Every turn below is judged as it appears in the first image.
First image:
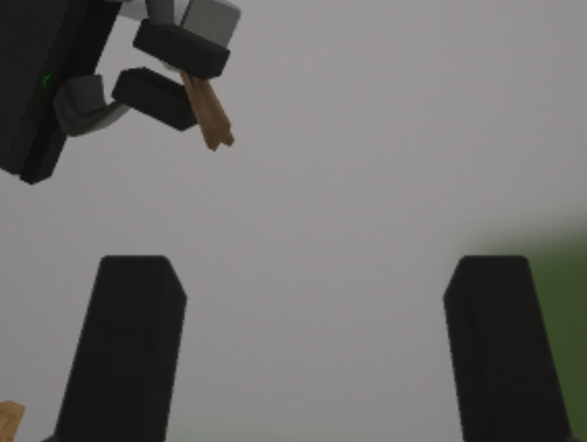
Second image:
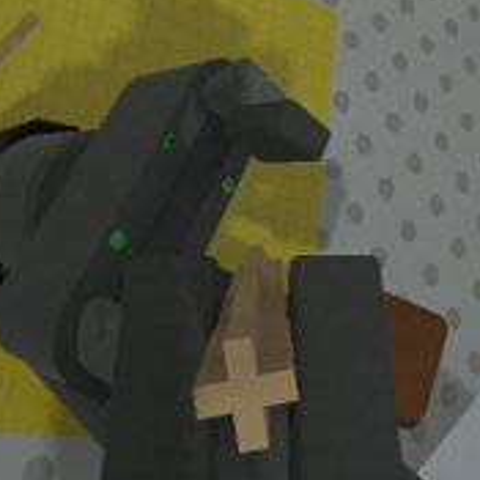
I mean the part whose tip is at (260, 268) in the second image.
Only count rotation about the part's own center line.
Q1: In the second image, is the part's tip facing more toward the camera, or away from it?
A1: Away

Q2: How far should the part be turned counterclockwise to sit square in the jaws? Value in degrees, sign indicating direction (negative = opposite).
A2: 10
